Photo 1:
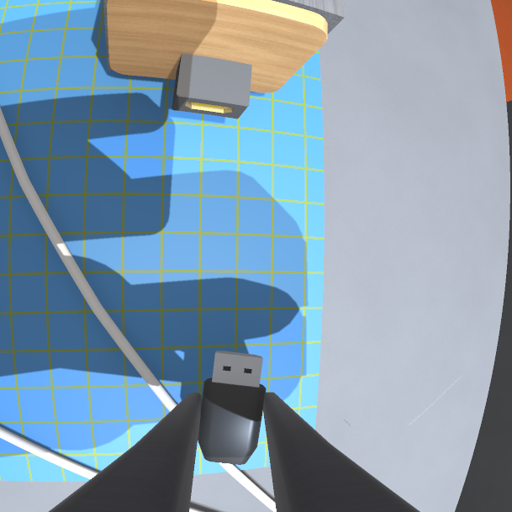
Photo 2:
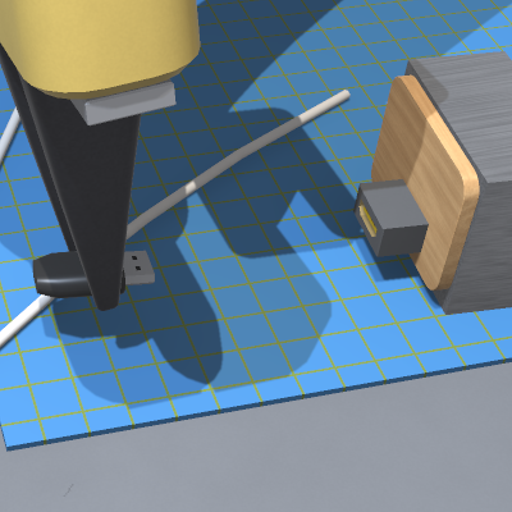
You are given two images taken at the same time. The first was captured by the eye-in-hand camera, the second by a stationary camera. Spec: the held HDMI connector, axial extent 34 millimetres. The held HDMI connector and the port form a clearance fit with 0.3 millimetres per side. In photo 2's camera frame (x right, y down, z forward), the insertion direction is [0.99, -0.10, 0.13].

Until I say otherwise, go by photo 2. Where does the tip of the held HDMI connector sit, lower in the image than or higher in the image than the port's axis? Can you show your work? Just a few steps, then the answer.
Tip at (150, 268), port at (367, 219)
Gap along the axis ≈ 73.4 mm
Pushed straight in, it lands at (385, 243)
Its miss has a component of 25.0 px toward the bottom of the picture
Scale that way ≈ 3.24 px/mm
Offset = 25.0 / 3.24 = 7.7 mm
Final answer: lower
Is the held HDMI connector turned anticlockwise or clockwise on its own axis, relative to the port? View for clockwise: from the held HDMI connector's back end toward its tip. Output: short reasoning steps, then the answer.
Across its tip, its midline runs from (150, 275) to (150, 262)
Matched to the port, that would run from (149, 273) to (150, 263)
So it's rolled about 14° anticlockwise
Final answer: anticlockwise
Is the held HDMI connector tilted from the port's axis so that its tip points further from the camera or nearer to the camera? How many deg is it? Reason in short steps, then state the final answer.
If it were straight, the held HDMI connector would be seen about 78° from end-on
It's seen about 80° from end-on
Its back end leans 80 - 78 = 2° further from the camera, so its tip points nearer to the camera
Final answer: nearer, 2 deg
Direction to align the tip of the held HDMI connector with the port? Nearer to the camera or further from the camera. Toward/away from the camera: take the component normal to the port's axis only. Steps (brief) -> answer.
Photo 2: tip at (150, 268), port at (367, 219)
Photo 1: tip at (239, 354), port at (209, 107)
Let g be the gap along the axis, d the offset away from photo 2's camera, and s the offset downward in photo 2
s ≈ 7.7 mm
In photo 2 it looks 63.8 mm out along the axis: 0.93 g + 0.37 d = 63.8
In photo 1 it looks 14.2 mm across the axis (right is positive): -0.81 d + 0.58 s = 14.2
Solving: g = 73.4 mm, d = -12.0 mm
Final answer: further
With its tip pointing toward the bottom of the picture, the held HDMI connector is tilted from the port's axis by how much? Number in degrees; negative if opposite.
2
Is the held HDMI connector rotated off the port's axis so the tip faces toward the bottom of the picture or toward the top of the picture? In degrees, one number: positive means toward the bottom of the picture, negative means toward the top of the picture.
2
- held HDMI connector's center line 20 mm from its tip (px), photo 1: (230, 417)
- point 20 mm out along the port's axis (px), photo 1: (203, 169)
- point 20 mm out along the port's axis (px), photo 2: (306, 226)
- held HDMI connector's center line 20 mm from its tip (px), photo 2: (83, 273)
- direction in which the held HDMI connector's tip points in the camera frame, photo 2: [0.99, -0.06, 0.10]
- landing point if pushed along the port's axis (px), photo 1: (256, 111)
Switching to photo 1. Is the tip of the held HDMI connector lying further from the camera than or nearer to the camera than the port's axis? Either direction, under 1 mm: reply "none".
none
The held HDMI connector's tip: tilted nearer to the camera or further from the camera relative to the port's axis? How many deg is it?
further, 1 deg
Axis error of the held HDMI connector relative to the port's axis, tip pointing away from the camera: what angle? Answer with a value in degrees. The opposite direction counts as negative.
1
